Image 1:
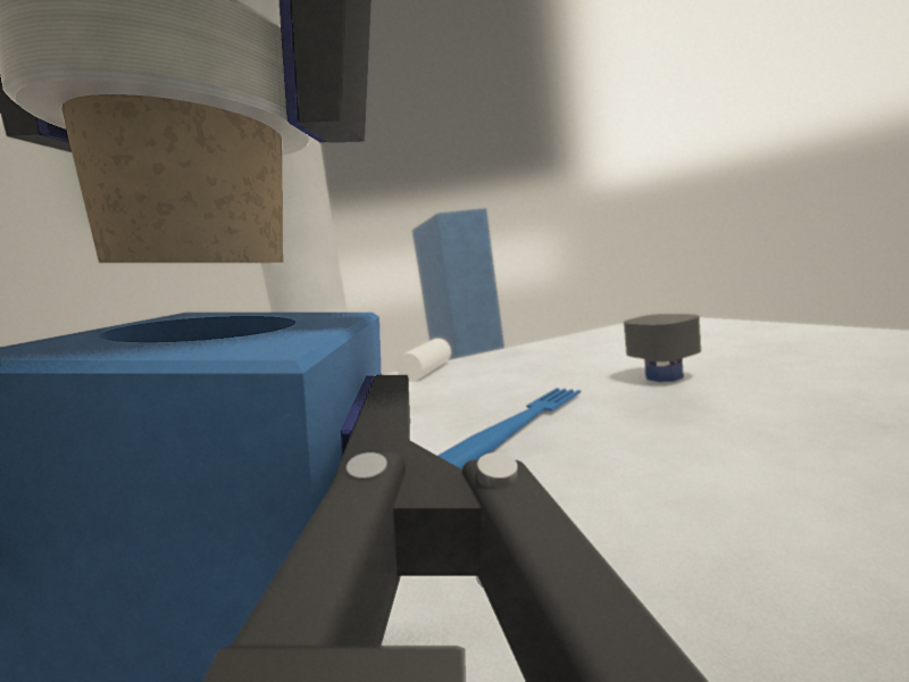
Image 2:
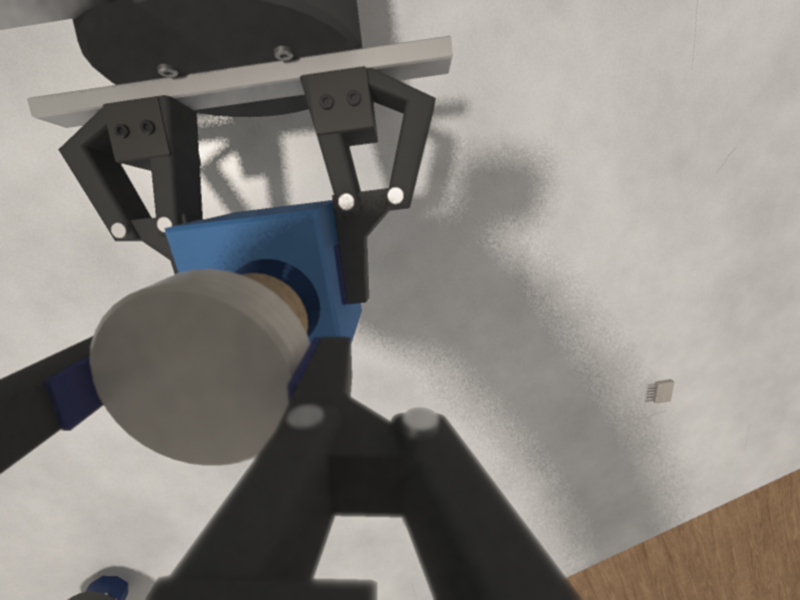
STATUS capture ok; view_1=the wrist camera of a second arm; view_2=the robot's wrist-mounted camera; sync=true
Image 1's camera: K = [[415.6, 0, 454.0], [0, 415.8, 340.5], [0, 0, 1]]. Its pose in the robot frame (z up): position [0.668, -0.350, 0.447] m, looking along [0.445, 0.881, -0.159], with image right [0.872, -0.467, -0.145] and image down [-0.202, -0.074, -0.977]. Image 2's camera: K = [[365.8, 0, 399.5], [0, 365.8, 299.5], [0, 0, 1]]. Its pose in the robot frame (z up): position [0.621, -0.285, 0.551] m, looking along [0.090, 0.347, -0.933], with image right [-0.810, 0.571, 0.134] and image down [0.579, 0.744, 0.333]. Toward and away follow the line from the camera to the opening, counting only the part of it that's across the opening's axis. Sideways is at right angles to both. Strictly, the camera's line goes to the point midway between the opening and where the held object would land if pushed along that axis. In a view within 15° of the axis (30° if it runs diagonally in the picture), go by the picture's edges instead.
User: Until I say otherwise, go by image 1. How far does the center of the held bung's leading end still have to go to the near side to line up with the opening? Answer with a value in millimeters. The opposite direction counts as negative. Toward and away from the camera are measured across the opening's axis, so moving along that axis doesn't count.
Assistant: 0.2
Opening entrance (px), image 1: (207, 326)
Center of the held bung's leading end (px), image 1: (199, 262)
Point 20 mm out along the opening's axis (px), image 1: (193, 205)
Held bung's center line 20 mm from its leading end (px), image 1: (185, 134)
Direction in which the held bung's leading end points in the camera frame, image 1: [0.00, 0.98, 0.19]
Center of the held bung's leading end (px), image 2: (259, 319)
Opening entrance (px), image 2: (272, 305)
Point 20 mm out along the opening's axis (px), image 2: (244, 333)
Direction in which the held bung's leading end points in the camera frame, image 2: [0.01, -0.32, 0.95]
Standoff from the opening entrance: 10.8 mm
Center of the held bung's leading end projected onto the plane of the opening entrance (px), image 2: (273, 306)
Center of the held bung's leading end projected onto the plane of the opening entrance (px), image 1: (207, 326)
